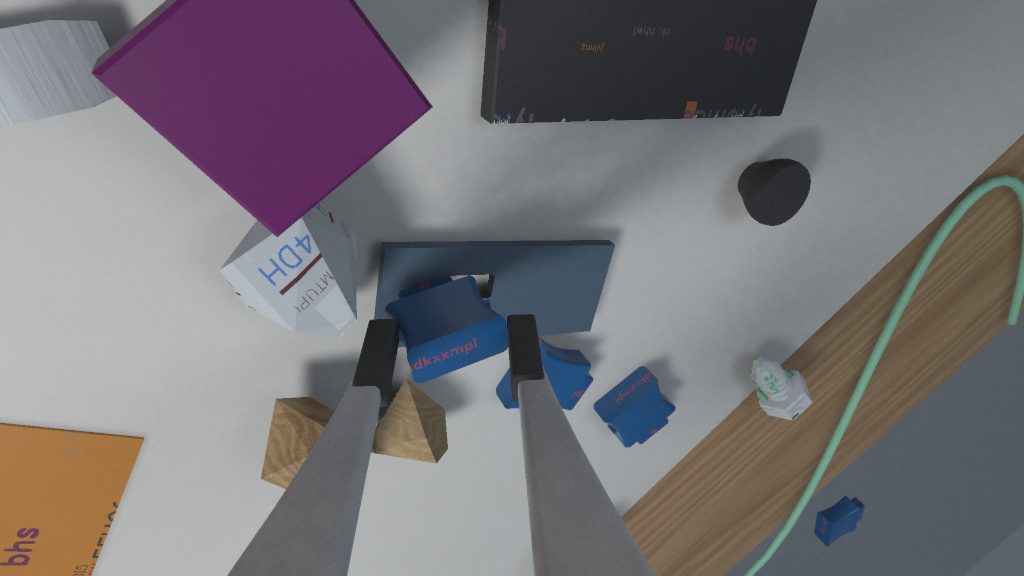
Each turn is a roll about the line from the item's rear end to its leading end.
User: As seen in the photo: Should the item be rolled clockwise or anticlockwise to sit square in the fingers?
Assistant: clockwise

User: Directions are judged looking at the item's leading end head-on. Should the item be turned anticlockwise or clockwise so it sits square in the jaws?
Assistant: anticlockwise

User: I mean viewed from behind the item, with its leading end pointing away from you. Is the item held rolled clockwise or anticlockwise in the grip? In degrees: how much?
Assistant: anticlockwise, 7°

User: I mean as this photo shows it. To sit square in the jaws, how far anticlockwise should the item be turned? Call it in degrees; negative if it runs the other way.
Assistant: -7
